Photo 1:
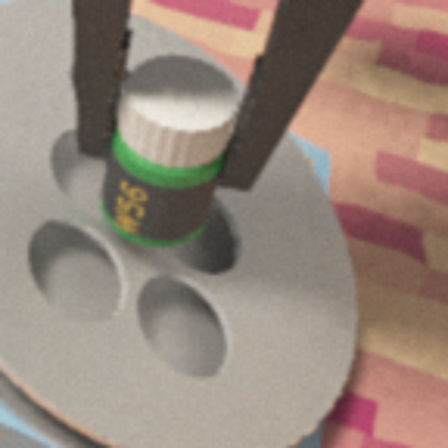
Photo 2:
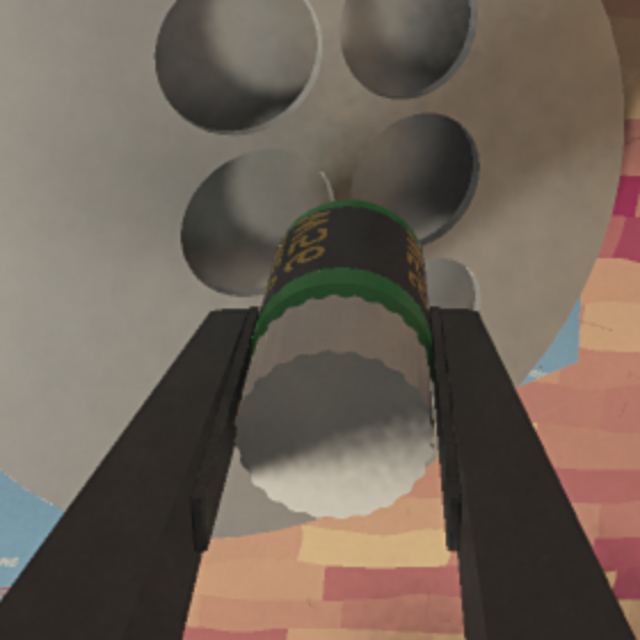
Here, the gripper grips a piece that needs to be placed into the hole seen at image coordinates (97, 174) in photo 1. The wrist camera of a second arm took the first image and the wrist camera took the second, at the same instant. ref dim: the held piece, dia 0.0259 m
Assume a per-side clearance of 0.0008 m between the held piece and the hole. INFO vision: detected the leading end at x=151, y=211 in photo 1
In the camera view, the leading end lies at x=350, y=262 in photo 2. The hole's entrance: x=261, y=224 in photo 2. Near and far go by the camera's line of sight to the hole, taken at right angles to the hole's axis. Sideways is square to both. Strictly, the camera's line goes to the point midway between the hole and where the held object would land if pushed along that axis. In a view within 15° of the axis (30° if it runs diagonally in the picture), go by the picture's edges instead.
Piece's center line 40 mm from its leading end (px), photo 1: x=179, y=99
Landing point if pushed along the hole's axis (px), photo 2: x=337, y=246

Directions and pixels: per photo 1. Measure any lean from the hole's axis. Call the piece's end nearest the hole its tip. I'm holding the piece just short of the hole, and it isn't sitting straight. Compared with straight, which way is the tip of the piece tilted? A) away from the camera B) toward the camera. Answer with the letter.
A

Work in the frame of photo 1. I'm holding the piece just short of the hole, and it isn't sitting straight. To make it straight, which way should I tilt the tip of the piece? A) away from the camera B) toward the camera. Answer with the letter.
B
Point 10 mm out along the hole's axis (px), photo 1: x=118, y=155
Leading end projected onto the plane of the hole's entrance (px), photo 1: x=137, y=222
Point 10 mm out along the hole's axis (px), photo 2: x=280, y=250
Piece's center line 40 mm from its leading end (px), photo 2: x=335, y=422

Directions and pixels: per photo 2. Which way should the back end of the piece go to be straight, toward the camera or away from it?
Away from the camera, by 15°.

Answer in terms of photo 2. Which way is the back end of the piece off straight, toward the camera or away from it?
Toward the camera, by 15°.
